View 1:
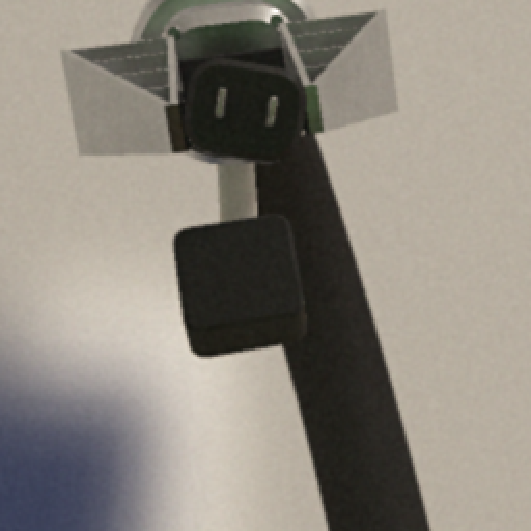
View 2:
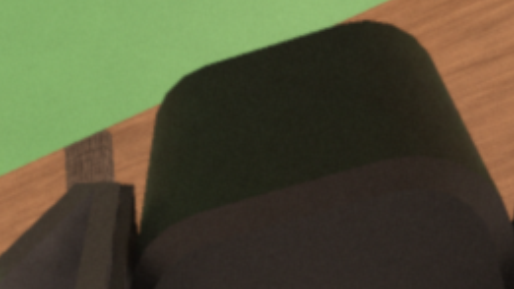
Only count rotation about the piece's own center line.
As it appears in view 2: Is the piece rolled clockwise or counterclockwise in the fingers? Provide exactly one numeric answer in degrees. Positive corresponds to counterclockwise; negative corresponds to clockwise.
17.6
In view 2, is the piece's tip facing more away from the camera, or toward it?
Away
